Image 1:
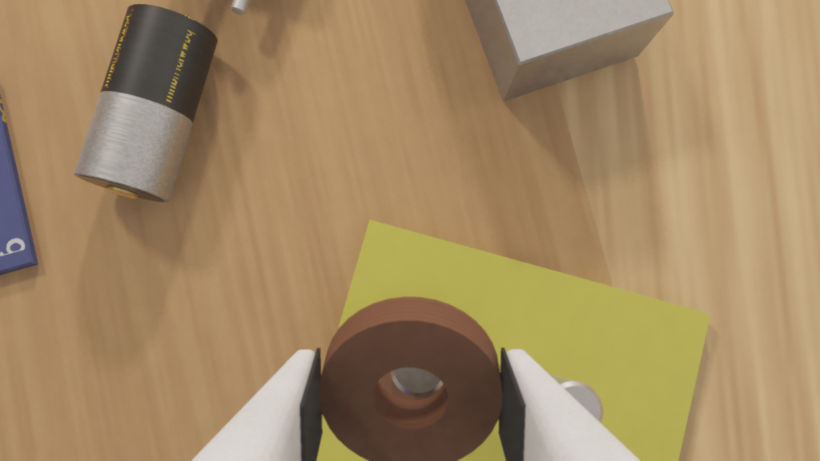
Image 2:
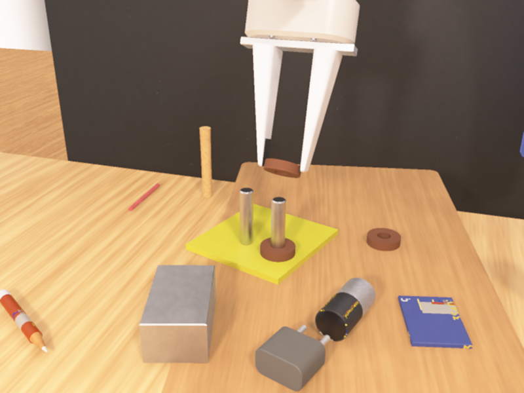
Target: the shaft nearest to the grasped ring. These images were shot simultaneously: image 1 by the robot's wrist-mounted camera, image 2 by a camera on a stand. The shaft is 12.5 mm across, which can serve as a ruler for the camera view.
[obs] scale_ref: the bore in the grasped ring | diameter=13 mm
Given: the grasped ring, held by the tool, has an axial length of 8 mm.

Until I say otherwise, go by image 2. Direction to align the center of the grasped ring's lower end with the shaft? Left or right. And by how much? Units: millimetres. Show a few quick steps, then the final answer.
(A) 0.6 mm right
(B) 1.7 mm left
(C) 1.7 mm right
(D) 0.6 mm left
Leading end at x=281, y=173, shaft at x=278, y=199
Gap along the axis ≈ 24.7 mm
Pushed straight on, it lands at x=280, y=199
Its miss has a component of 2.0 px right
Scale that way ≈ 1.17 px/mm
Offset = 2.0 / 1.17 = 1.7 mm
Answer: B
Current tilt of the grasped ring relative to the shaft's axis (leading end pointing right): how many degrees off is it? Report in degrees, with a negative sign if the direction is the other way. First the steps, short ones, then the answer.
Leading end at x=281, y=173
10 mm back along its center line: x=284, y=161
If it were straight, that would be at x=281, y=161
The difference has a component of 2.4 px right
At about 1.2 px/mm, that's 2.4 / 1.2 = 2.0 mm
Its back end leans asin(2.0 / 10) = 12° that way, so its leading end points left
Answer: -12
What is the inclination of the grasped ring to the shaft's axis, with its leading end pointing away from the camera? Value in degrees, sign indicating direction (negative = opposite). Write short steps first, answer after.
If it were straight, the grasped ring would be seen about 68° from end-on
It's seen about 99° from end-on
Its back end leans 99 - 68 = 31° away from the camera, so its leading end points towards the camera
Answer: -31
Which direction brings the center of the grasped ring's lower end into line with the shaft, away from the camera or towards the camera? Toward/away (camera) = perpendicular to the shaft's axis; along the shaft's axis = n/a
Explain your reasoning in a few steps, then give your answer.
Leading end at x=281, y=173, shaft at x=278, y=199
Gap along the axis ≈ 24.7 mm
Pushed straight on, it lands at x=280, y=199
Its miss has a component of 0.4 px towards the camera
Scale that way ≈ 0.49 px/mm
Offset = 0.4 / 0.49 = 0.8 mm
Answer: away
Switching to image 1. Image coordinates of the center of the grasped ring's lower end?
x=411, y=371
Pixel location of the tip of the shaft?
x=419, y=367
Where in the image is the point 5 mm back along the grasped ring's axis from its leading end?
x=410, y=388
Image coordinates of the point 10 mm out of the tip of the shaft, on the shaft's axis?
x=420, y=369
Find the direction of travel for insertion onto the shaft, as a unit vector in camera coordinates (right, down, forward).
[-0.01, 0.14, 0.99]
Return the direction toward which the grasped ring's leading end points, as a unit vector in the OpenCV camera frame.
[0.04, -0.42, 0.91]
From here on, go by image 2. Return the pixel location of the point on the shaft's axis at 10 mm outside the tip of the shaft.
x=279, y=188
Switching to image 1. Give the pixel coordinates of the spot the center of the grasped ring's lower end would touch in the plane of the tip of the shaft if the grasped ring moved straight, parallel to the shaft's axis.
x=410, y=366
